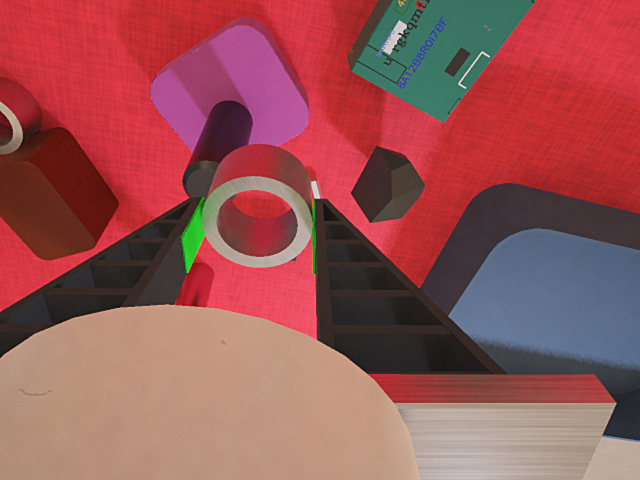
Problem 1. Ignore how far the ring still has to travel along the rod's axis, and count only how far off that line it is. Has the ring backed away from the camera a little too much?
No
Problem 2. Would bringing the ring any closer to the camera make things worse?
Yes
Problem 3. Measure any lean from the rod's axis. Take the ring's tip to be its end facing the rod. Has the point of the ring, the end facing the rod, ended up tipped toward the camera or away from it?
Away from it
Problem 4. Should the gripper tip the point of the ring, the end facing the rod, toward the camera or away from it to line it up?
Toward the camera
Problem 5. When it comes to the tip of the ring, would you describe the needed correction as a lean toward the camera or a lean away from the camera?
Toward
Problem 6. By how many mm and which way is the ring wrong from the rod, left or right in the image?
17.7 mm right
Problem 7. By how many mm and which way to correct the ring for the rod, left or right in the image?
17.7 mm left
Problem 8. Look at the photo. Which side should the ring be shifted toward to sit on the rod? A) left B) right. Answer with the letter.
A
